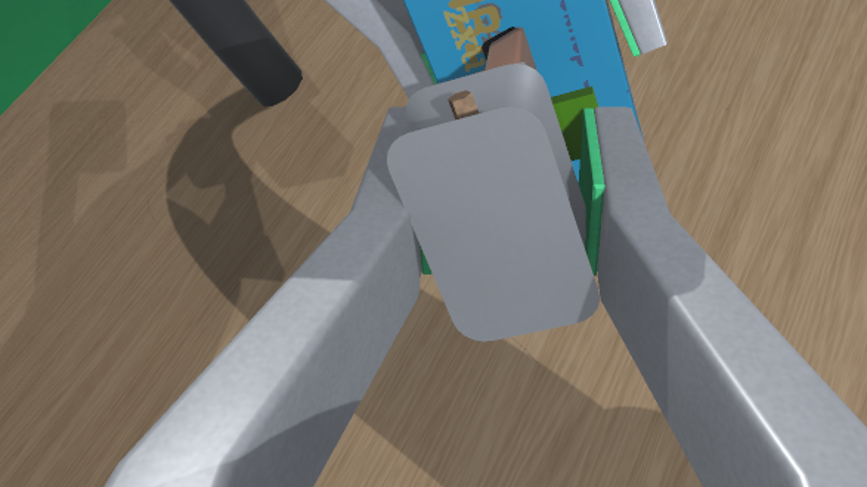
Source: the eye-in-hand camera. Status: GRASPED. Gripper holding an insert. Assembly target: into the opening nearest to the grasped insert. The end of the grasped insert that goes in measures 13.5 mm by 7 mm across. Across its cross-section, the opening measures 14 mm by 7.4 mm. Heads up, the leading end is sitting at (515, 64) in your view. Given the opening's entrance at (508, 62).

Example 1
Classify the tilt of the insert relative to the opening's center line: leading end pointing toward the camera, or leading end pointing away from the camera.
Away

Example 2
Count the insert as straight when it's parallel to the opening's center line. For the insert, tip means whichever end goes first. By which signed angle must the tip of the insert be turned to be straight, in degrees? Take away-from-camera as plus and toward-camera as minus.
-10°

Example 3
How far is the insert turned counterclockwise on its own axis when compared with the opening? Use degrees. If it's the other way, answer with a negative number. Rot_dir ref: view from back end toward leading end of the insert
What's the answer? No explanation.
1
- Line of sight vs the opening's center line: 32 degrees
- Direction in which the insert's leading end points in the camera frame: [0.09, -0.41, 0.91]

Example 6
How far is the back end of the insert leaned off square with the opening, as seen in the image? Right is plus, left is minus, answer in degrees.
-3°
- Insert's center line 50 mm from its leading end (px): (498, 209)
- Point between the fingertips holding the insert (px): (509, 151)
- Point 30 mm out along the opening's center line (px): (507, 165)
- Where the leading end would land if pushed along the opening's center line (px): (515, 58)
